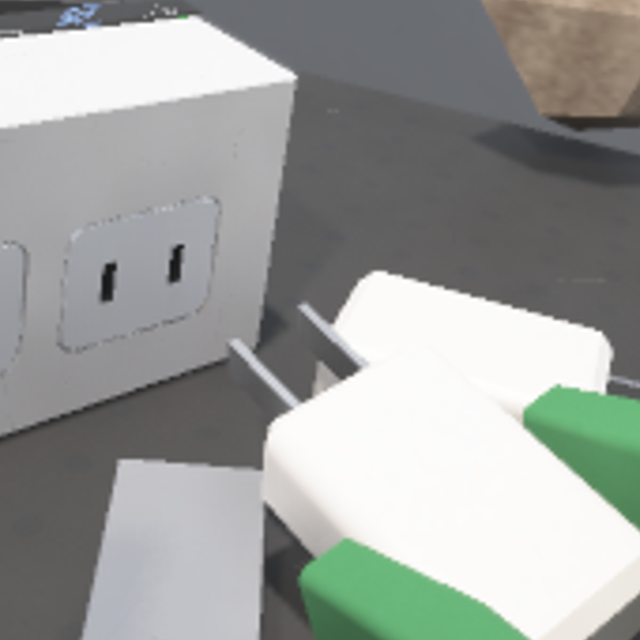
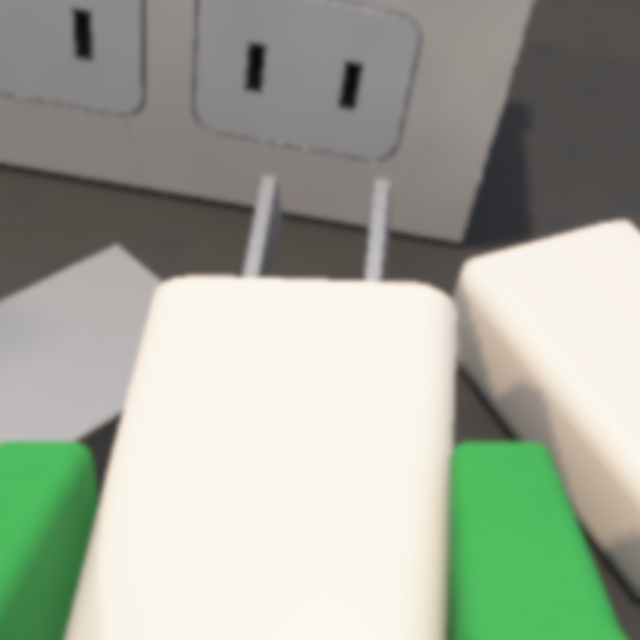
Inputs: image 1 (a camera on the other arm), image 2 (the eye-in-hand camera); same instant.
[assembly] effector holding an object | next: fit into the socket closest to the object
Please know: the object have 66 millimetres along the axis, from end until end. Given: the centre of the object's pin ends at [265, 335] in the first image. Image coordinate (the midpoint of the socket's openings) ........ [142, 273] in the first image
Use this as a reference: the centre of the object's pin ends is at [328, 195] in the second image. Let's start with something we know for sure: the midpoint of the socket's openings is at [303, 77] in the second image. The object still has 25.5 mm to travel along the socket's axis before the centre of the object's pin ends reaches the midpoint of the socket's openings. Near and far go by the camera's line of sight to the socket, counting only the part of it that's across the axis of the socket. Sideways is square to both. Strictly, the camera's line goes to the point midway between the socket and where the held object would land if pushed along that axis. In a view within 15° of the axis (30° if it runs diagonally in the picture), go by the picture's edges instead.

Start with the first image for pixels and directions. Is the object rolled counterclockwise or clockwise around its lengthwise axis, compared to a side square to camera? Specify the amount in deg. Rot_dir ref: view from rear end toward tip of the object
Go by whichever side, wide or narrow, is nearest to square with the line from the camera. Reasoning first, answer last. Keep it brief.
Across its tip, its midline runs from [226, 355] to [302, 316]
Square to the camera, that would run from [231, 370] to [298, 301]
So it's rolled about 31° clockwise
So: 31 deg clockwise

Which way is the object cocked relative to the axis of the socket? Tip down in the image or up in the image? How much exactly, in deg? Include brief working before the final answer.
Tip at [265, 335]
50 mm back along its center line: [495, 566]
If it were straight, that would be at [506, 532]
The difference has a component of 33.2 px down in the image
At about 8.14 px/mm, that's 33.2 / 8.14 = 4.1 mm
Its rear end leans asin(4.1 / 50) = 5° that way, so its tip points up in the image
So: 5 deg up

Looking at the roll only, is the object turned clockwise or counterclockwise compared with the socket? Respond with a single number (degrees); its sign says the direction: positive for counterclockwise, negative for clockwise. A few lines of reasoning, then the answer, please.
Across its tip, its midline runs from [226, 355] to [302, 316]
Matched to the socket, that would run from [227, 348] to [301, 323]
So it's rolled about 11° counterclockwise
So: +11

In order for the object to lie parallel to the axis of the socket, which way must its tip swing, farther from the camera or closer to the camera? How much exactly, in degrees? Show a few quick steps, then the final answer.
Tip at [265, 335]
50 mm back along its center line: [495, 566]
If it were straight, that would be at [506, 532]
The difference has a component of 14.0 px farther from the camera
At about 3.45 px/mm, that's 14.0 / 3.45 = 4.1 mm
Its rear end leans asin(4.1 / 50) = 5° that way, so its tip points closer to the camera
So: 5 deg farther

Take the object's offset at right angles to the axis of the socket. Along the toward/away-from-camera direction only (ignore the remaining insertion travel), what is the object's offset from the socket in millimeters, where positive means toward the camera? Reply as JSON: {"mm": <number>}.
{"mm": -2.9}

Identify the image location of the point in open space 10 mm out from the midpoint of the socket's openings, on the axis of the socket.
[177, 302]

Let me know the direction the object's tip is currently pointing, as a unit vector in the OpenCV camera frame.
[-0.66, -0.47, 0.59]

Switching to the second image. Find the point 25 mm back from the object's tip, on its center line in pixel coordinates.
[303, 370]

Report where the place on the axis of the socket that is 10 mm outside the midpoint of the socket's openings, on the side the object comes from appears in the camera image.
[295, 119]

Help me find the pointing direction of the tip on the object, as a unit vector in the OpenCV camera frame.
[0.05, -0.81, 0.59]

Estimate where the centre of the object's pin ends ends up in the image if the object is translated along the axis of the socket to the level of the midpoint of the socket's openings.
[344, 76]

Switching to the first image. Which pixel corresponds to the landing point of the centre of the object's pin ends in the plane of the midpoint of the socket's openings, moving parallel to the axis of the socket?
[171, 259]
